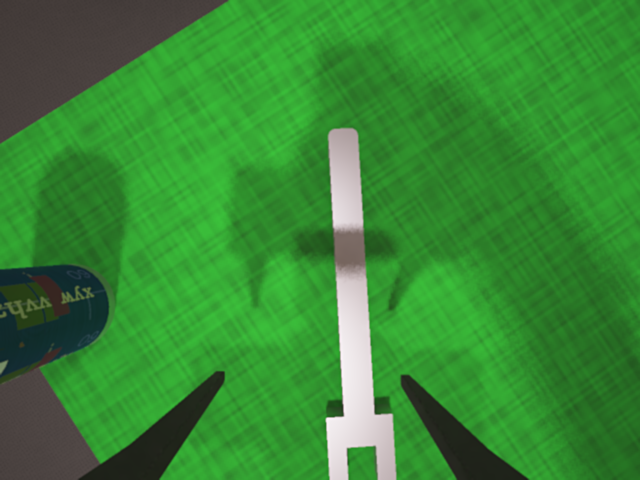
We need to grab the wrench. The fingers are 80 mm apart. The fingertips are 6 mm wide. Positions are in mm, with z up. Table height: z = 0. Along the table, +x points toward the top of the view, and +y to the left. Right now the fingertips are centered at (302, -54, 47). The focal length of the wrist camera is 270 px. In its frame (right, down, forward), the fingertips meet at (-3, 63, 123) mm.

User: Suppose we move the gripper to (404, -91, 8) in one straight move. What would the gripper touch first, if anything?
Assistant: Nothing

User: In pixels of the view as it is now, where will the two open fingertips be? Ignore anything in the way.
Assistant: (308, 176) and (439, 179)

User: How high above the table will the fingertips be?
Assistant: 8 mm
